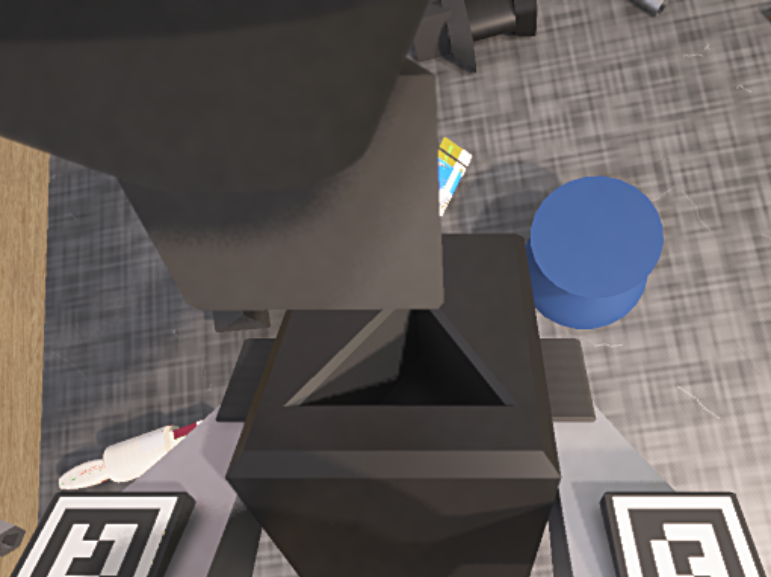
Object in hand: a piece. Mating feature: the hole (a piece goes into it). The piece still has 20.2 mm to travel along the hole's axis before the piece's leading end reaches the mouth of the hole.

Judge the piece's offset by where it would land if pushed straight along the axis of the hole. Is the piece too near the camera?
Yes
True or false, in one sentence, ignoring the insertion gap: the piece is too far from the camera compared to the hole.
False, it is not too far from the camera.
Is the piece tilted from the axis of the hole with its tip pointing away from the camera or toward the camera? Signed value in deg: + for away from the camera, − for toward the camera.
0
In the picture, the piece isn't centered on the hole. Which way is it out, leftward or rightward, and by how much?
Leftward, 7.1 mm
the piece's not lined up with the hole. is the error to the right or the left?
to the left
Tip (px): (330, 267)
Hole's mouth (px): (406, 356)
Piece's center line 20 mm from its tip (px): (277, 52)
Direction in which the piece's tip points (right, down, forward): [0.00, 0.67, 0.74]
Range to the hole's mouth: 7.0 cm
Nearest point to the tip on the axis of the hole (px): (391, 237)
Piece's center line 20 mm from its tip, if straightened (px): (277, 52)
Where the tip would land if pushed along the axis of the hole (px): (360, 386)
